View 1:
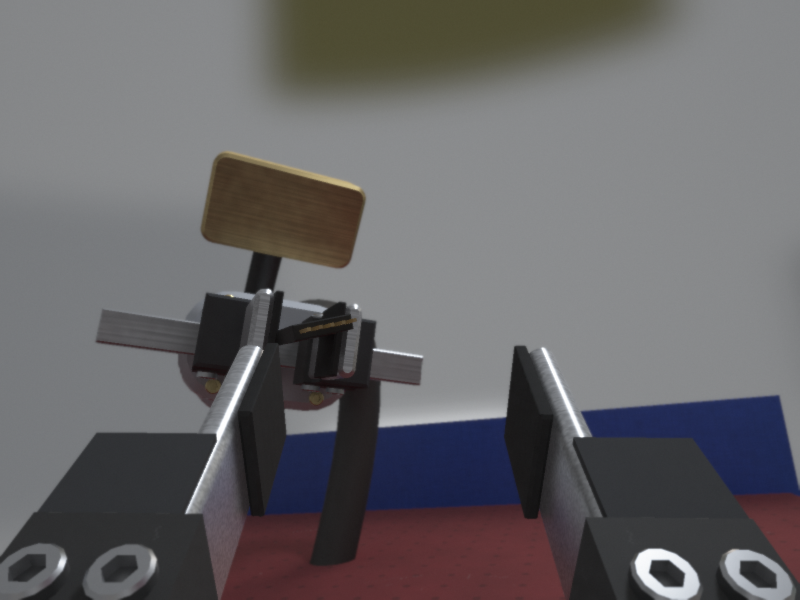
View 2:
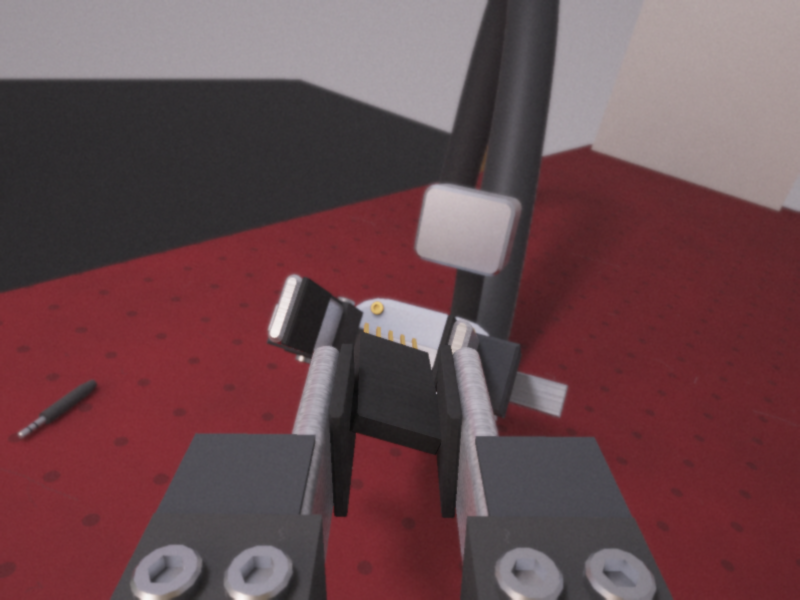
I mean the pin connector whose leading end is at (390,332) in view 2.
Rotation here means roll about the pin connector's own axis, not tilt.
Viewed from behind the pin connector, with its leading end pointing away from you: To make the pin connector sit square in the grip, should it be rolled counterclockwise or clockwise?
Counterclockwise
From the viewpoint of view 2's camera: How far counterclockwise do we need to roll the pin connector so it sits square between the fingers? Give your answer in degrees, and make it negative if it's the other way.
20
